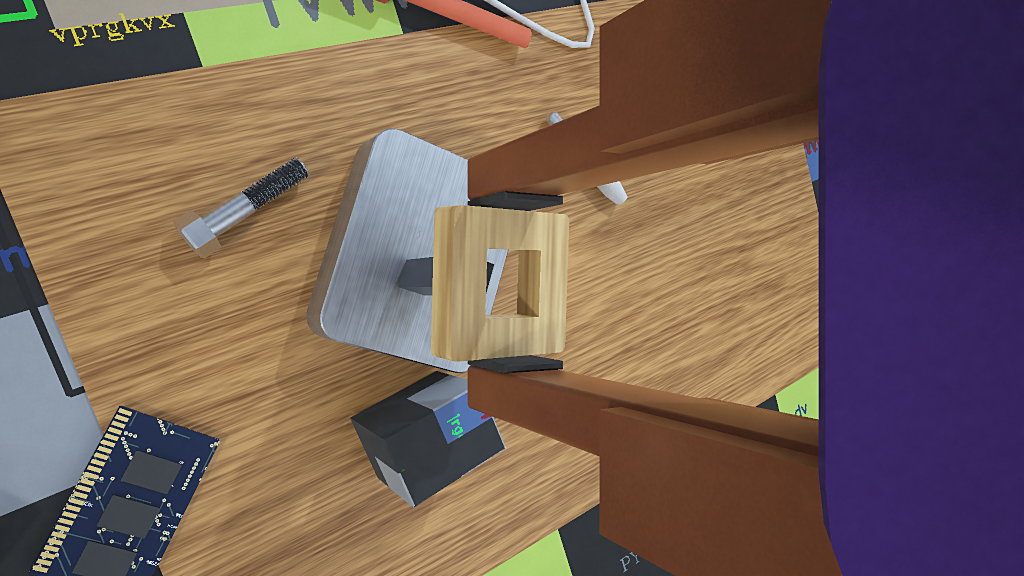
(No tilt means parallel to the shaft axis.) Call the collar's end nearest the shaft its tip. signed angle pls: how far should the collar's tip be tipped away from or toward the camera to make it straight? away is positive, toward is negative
+10.0°
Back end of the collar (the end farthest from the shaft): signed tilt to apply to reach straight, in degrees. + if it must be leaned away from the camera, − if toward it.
-10.0°
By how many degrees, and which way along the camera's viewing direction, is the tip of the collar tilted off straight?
10.0° toward the camera
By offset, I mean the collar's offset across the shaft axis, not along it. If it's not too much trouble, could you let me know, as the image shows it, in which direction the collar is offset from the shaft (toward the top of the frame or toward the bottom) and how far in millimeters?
Toward the bottom of the frame, 2.0 mm
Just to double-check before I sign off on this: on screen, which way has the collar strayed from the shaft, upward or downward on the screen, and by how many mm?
Downward, 2.0 mm
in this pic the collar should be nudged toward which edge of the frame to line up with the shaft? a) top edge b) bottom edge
a
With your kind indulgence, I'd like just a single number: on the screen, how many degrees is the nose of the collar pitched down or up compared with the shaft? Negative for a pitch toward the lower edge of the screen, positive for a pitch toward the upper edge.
+3.4°
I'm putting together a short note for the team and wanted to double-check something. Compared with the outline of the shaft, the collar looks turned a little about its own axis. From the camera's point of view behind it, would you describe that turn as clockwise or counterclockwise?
Counterclockwise
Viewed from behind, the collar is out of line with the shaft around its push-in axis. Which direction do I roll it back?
Clockwise
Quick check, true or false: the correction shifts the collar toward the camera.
True
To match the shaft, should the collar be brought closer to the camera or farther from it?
Closer
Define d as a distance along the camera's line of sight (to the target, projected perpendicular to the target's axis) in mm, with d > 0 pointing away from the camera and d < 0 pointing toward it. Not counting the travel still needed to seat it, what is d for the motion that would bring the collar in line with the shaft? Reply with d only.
-2.5
